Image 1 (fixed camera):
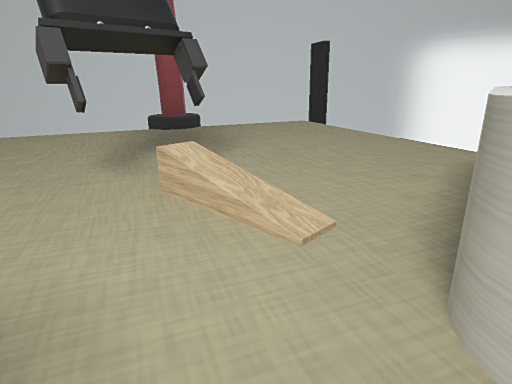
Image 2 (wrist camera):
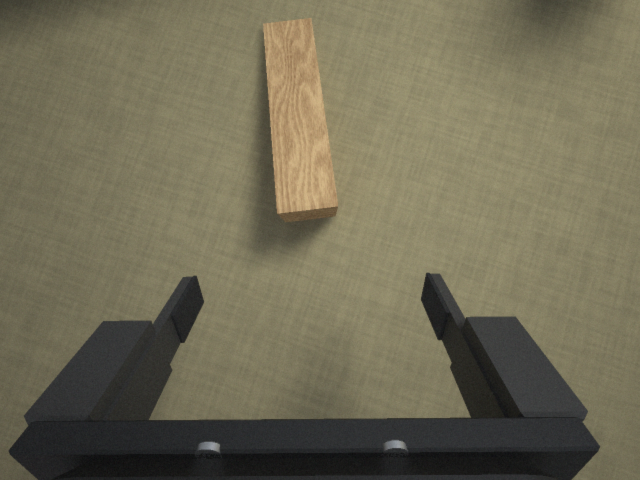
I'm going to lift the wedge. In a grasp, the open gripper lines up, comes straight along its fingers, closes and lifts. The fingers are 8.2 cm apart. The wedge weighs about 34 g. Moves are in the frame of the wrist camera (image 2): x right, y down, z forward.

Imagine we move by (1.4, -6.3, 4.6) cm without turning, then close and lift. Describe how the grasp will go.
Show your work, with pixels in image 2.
Open fingertips: (262, 153) and (418, 151)
Their height above the table: 1.3 cm
Way in: clear.
The fingers overlap it by 2.2 cm from their tips.
Width at the pads: 3.2 cm
Once gripped, the pads press on it about 5° from head-on.
Weight: about 34 g
Center of mass: (300, 139)
The pads can hold that.
Answer: It's held firmly, and lifts cleanly.

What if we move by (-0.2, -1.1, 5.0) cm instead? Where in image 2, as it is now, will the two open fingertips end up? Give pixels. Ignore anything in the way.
(234, 253) and (386, 251)

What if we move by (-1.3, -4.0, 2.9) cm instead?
(197, 193) and (372, 190)

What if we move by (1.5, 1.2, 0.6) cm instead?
(245, 317) and (455, 314)

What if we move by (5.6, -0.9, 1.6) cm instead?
(346, 260) and (542, 258)

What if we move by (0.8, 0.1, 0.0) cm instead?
(221, 292) and (443, 289)

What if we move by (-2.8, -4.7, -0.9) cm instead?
(109, 154) and (350, 150)
